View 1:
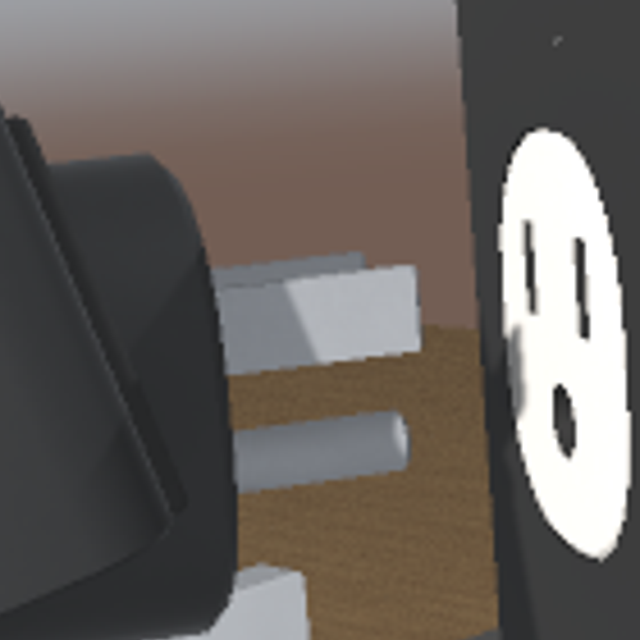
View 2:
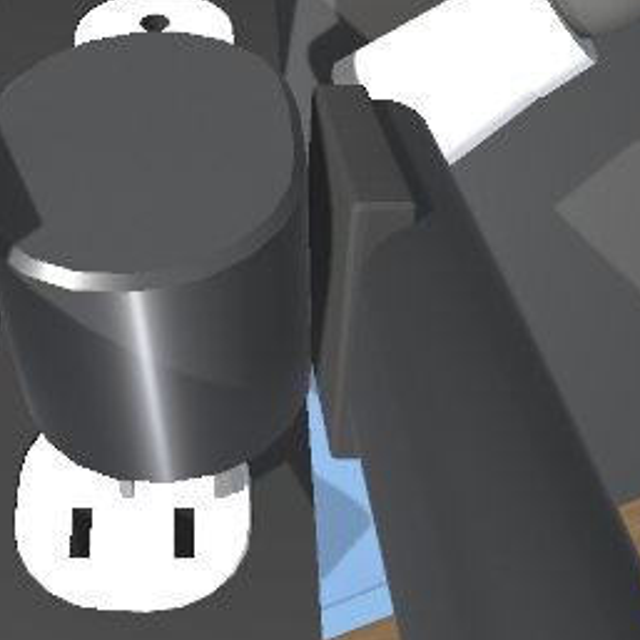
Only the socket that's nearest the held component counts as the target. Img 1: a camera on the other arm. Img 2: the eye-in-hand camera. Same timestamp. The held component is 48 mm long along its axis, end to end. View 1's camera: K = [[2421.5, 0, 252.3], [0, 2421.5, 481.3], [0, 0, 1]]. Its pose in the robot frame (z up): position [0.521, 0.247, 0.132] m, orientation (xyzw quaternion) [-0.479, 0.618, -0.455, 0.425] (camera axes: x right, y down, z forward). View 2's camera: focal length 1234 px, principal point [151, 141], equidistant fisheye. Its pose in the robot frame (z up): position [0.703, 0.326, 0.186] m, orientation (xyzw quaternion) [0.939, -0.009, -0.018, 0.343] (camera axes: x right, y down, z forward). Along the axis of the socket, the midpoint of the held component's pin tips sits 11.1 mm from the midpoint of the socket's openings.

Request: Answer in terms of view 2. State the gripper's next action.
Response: Swing the held component's rear end 4° right, pivoting on its tip. Shift the held component 6.3 mm left and 0.7 mm toward the camera. Then guide it straight in.
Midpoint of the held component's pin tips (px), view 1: [397, 364]
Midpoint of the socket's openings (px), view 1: [559, 345]
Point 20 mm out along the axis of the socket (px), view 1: [300, 376]
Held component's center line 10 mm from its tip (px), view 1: [273, 380]
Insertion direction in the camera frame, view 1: [0.98, -0.13, 0.16]
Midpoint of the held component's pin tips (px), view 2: [182, 440]
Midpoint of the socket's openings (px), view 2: [133, 498]
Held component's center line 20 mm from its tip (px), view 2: [165, 332]
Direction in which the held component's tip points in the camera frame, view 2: [0.11, 0.76, 0.64]
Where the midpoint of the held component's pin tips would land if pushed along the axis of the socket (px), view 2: [183, 491]
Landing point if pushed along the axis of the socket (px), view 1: [535, 347]
